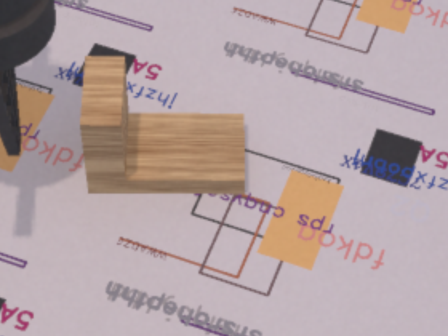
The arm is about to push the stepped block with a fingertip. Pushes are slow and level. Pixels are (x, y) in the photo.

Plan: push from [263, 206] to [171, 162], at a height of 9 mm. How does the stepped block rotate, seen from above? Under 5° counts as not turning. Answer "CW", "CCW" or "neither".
CCW
